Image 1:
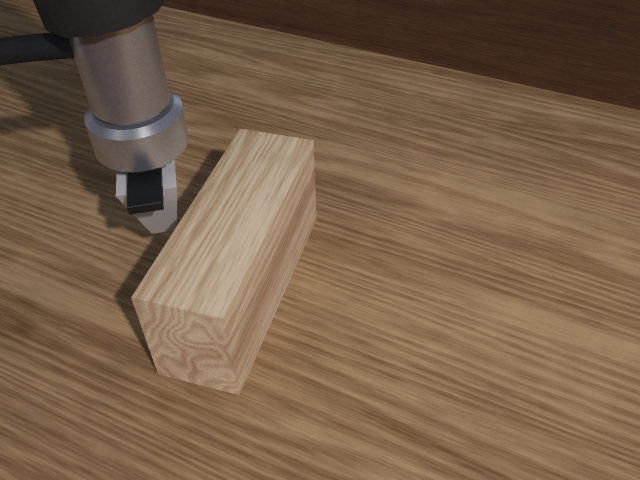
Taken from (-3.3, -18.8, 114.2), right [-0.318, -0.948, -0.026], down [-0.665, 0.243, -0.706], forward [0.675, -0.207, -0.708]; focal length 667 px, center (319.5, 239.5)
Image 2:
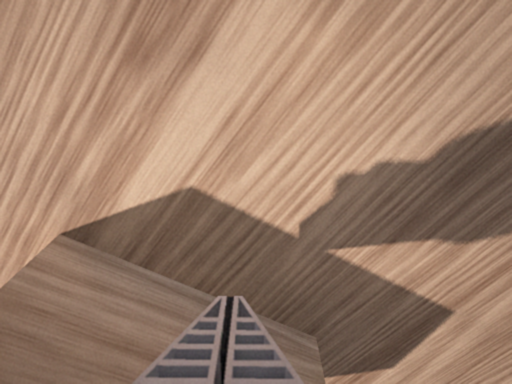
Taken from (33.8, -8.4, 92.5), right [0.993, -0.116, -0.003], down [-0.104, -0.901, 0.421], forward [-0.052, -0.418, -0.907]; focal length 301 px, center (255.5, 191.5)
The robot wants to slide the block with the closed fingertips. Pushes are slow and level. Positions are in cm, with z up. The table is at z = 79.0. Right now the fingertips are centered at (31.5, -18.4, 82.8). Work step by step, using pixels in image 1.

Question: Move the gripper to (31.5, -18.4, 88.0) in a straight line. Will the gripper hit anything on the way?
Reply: Path of the gripper's tip: (164, 226) to (148, 167)
Height above the table: 3.8 cm to 9.0 cm
Nothing is in the way.
Answer: No.
